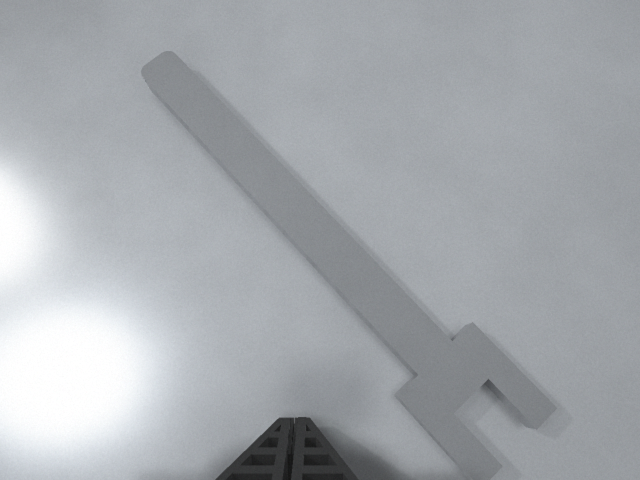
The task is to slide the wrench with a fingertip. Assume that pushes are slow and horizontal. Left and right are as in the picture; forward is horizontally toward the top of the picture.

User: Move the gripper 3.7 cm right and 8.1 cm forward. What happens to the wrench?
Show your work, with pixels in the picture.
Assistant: The push goes from (294, 435) to (401, 191).
In the picture, it goes mostly up.
The center of mass is at (332, 252).
The push's line passes right of the center of mass.
Pushing up, right of the center of mass, turns it counterclockwise.
Answer: It slides, and turns counterclockwise by about 25° (seen from above).

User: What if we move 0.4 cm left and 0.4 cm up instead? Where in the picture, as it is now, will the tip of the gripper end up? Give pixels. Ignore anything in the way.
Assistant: (280, 436)

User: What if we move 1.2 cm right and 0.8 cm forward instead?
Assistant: (334, 406)

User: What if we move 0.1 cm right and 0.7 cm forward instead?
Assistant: (299, 412)
